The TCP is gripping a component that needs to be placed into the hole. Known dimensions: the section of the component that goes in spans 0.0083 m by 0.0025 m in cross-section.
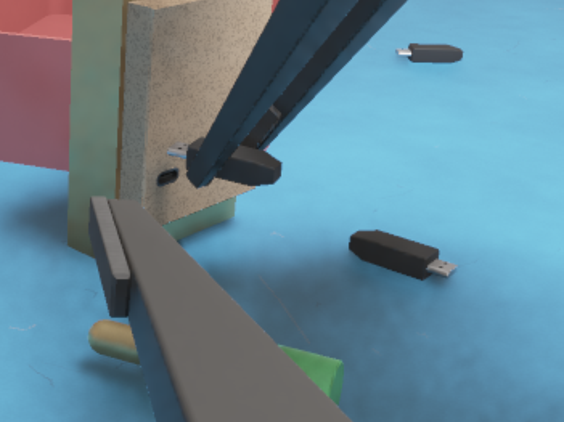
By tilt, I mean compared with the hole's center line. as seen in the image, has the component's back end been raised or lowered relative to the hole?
it's been raised.
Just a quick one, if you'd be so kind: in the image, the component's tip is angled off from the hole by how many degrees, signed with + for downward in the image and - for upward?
+6°
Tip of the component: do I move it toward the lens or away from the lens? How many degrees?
Away from the lens, 15°
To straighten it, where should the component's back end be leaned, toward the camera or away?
It should be leaned toward the camera.
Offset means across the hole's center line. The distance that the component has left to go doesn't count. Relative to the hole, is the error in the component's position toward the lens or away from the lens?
Toward the lens
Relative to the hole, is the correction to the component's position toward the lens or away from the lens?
Away from the lens
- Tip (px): (172, 148)
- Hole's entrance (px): (167, 177)
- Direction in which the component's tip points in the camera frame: [-0.84, -0.22, 0.50]
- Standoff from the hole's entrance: 3.7 mm
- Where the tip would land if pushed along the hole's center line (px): (163, 144)
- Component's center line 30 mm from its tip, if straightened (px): (250, 175)
